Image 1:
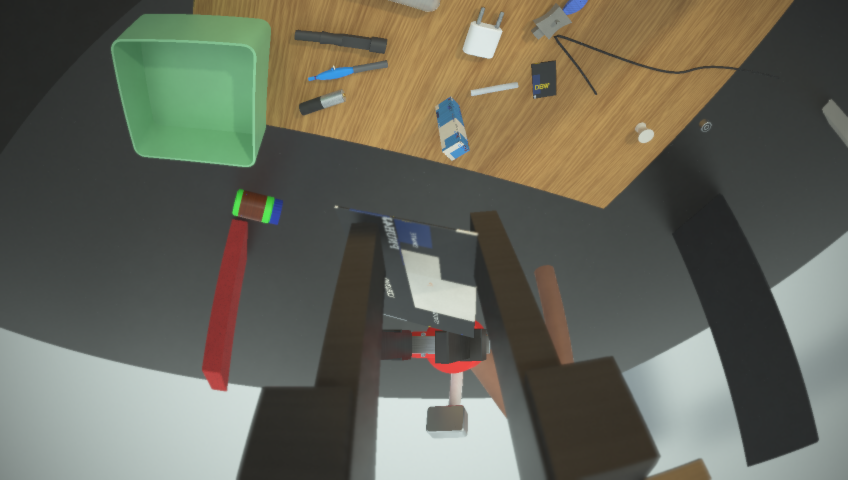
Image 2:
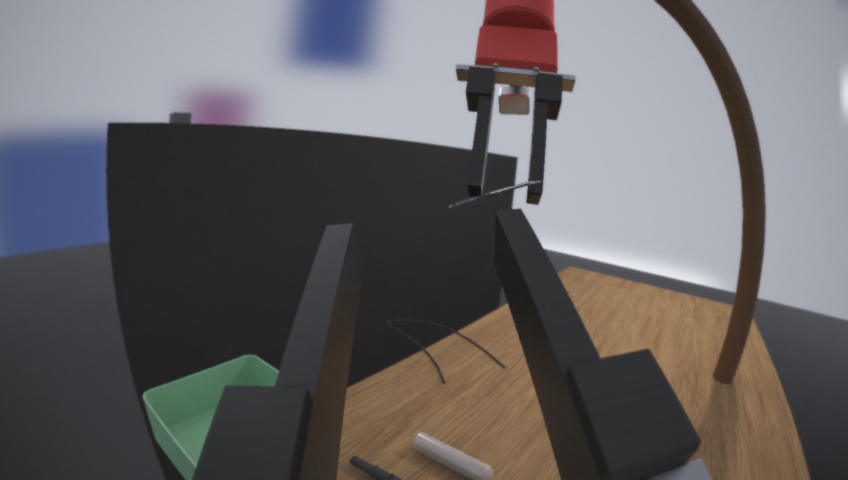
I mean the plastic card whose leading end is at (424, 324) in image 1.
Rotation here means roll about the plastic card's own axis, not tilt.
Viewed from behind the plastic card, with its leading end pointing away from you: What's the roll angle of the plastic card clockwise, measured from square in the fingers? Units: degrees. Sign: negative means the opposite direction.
22
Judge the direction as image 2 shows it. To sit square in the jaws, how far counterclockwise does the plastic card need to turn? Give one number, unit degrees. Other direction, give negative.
-22
